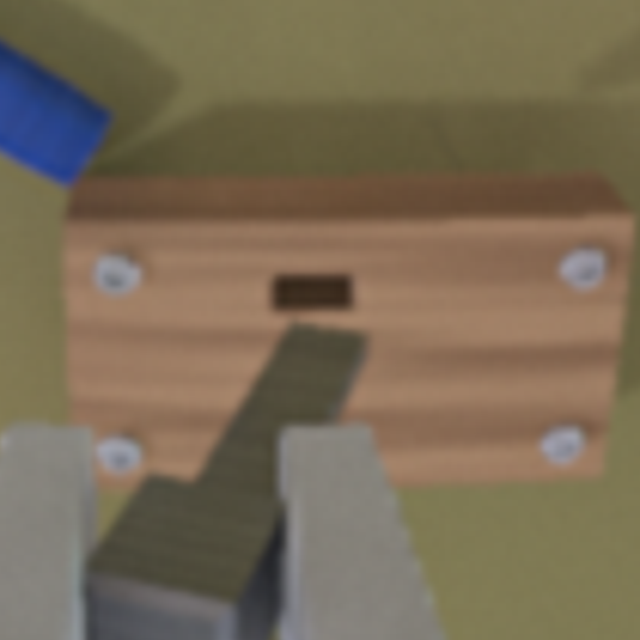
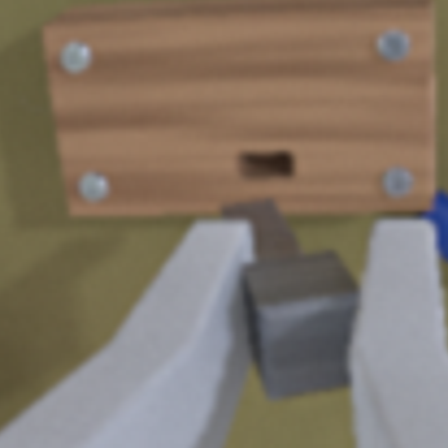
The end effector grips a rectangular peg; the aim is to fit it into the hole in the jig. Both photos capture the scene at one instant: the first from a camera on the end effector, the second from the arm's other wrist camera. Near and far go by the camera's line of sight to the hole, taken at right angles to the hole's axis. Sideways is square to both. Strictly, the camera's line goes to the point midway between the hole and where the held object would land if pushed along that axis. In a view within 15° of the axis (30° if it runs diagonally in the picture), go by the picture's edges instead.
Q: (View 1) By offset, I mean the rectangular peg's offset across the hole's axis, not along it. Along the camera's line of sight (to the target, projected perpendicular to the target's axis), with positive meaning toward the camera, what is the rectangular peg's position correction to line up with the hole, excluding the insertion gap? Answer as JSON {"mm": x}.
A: {"mm": -1.8}

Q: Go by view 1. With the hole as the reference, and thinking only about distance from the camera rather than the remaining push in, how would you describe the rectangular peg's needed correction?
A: Further from the camera

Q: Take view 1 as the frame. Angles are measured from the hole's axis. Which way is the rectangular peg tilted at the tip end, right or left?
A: Right

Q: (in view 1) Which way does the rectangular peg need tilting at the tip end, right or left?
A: Left

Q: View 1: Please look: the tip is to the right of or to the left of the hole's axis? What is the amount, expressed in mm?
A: 0.5 mm right

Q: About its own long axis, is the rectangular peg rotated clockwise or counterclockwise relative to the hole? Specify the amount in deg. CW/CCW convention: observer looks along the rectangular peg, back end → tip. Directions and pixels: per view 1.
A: 0.0°

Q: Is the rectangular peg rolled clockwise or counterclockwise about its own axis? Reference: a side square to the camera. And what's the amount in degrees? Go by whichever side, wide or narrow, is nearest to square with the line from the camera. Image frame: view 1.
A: 22.0° counterclockwise
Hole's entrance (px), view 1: [315, 293]
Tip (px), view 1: [329, 339]
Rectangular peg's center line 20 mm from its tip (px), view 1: [267, 452]
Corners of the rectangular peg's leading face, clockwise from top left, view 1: [289, 318], [370, 331], [368, 360], [288, 347]
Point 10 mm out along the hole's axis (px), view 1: [323, 336]
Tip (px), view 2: [248, 211]
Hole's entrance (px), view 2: [264, 165]
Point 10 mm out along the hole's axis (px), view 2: [253, 189]
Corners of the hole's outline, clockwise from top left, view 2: [235, 153], [292, 152], [294, 178], [238, 179]
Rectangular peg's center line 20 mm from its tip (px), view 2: [271, 260]
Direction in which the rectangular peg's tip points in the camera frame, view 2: [-0.34, -0.39, 0.85]
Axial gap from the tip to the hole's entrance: 14.3 mm
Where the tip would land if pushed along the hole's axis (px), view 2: [265, 176]
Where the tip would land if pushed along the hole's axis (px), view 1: [316, 278]
